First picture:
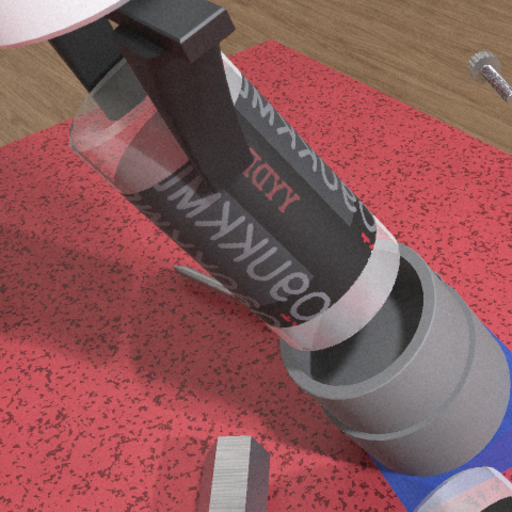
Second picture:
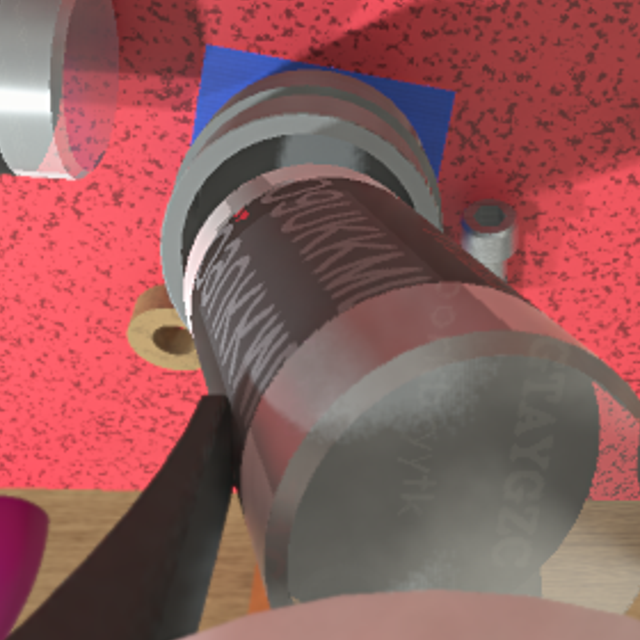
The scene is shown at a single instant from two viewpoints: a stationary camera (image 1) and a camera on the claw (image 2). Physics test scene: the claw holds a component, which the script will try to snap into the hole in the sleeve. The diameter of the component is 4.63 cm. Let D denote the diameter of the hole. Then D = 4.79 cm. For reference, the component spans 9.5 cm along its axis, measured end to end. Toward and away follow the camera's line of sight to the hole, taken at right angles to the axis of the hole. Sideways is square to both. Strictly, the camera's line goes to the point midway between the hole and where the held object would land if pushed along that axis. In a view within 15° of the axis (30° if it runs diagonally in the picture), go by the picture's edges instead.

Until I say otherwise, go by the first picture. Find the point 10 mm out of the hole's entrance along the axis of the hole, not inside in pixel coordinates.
(339, 298)
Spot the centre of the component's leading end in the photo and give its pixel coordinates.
(341, 289)
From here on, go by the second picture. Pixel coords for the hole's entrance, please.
(303, 253)
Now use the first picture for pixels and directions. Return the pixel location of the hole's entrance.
(354, 314)
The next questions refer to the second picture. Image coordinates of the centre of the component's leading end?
(307, 282)
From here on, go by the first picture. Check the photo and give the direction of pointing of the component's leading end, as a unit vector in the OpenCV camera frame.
[0.61, 0.66, 0.44]
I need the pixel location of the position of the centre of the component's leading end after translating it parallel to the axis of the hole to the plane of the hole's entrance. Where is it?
(357, 306)
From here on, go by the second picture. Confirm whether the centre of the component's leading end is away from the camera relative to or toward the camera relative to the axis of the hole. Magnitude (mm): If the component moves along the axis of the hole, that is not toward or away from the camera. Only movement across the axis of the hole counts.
2.5 mm away
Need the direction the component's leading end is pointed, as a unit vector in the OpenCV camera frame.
[-0.29, -0.23, 0.93]
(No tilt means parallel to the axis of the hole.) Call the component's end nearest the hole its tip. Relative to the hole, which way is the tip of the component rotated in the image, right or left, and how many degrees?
Left, 13 degrees
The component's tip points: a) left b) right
a
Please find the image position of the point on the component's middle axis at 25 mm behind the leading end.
(337, 325)
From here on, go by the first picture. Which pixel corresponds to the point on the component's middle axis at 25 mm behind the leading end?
(292, 241)
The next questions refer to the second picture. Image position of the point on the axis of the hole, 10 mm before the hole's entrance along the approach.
(301, 267)
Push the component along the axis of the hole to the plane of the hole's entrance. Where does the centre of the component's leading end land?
(309, 266)
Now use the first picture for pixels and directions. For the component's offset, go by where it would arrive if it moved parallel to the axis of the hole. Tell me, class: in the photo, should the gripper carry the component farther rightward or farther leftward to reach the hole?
It should carry it farther leftward.
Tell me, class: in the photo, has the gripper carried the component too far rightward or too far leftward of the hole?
It has carried it too far rightward.
